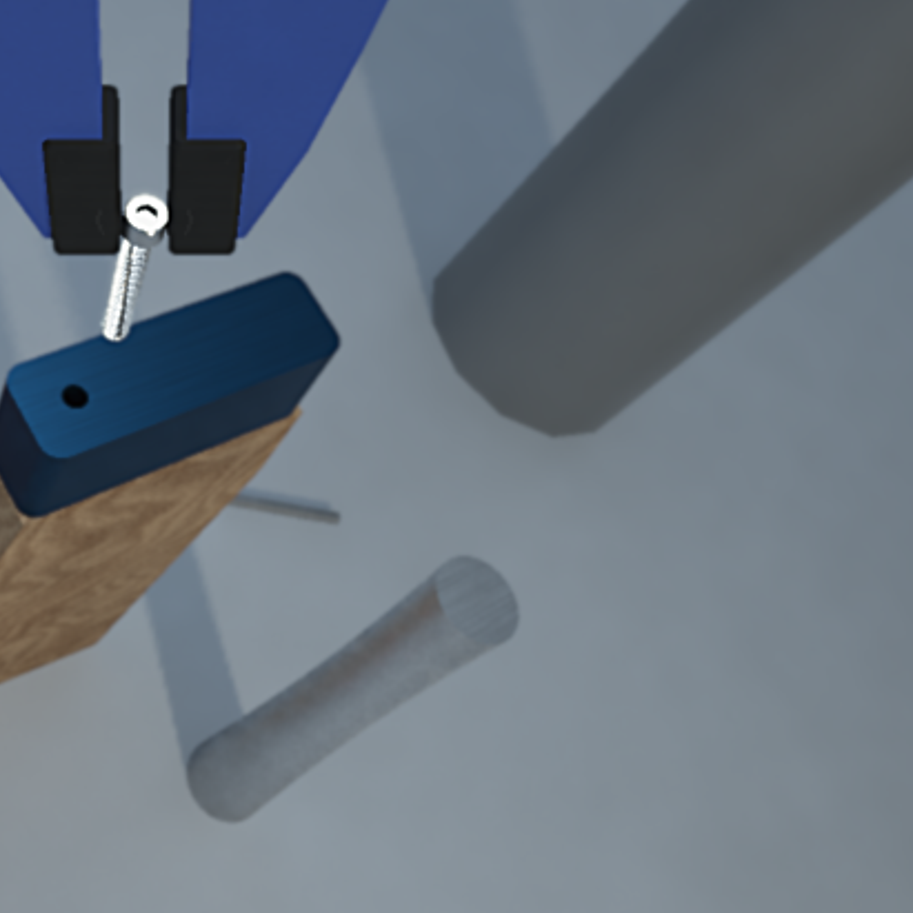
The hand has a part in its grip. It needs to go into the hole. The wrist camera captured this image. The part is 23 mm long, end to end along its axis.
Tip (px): (115, 329)
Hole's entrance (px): (75, 396)
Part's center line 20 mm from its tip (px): (142, 231)
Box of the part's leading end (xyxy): [102, 318, 127, 341]
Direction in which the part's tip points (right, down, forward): [-0.16, 0.44, 0.88]
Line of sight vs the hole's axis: 32 degrees
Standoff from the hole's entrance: 23 mm
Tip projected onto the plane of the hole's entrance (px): (75, 420)
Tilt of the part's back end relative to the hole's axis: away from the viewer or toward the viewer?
Toward
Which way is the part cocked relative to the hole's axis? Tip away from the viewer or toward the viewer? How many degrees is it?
Away, 3 degrees
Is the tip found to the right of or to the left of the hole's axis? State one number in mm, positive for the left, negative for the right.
-1
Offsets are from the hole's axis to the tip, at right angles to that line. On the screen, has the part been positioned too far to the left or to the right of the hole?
It has been positioned too far to the right.
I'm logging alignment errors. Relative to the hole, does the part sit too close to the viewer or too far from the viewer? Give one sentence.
It sits too close to the viewer.
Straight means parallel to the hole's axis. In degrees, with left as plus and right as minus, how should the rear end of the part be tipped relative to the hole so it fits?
-4°
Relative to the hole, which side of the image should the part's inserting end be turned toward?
Left
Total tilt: 5 degrees
